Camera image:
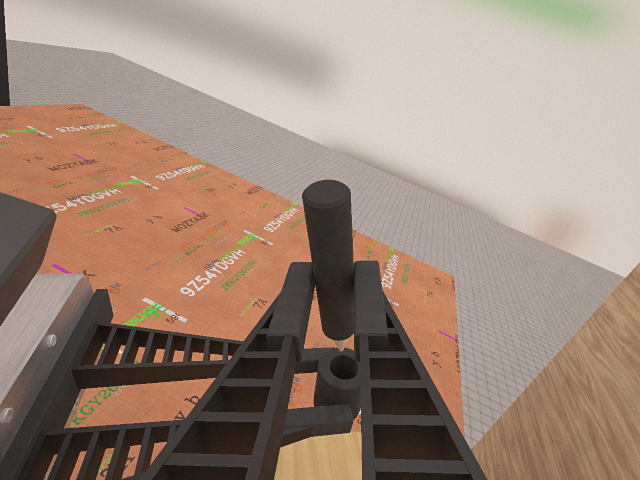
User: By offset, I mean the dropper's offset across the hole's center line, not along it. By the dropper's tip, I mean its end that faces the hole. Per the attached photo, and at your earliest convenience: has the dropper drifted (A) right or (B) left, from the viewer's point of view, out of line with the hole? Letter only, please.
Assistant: B
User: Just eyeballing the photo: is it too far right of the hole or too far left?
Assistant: It's too far left.
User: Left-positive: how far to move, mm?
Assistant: -2.8 mm
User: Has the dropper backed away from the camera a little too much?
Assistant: No
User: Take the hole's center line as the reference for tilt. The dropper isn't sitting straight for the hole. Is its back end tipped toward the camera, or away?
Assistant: Toward
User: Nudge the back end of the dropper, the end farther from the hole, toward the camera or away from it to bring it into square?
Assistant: Away from it
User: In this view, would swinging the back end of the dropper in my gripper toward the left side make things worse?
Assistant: Yes
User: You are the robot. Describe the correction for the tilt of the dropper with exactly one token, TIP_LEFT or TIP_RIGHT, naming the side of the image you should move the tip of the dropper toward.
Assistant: TIP_LEFT
